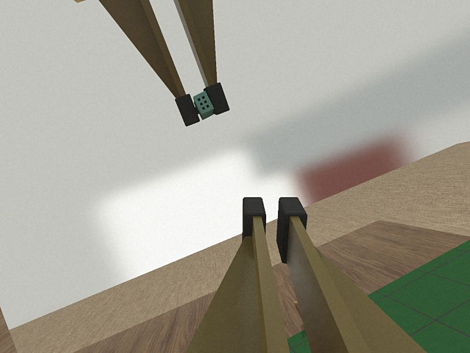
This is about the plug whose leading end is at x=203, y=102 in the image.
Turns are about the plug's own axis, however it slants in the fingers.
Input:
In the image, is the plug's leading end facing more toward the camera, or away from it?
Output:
toward
